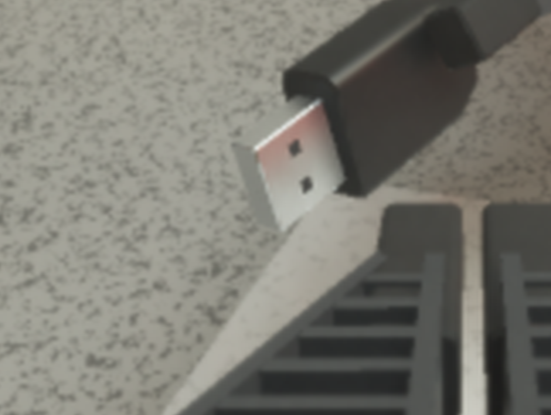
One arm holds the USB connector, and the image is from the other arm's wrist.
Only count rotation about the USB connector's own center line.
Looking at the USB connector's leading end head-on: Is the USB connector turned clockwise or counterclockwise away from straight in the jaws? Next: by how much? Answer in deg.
19° clockwise
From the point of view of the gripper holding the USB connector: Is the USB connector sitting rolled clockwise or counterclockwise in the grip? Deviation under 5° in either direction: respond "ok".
Counterclockwise
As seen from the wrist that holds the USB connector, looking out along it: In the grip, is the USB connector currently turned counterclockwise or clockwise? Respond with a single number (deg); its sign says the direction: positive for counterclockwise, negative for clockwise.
19
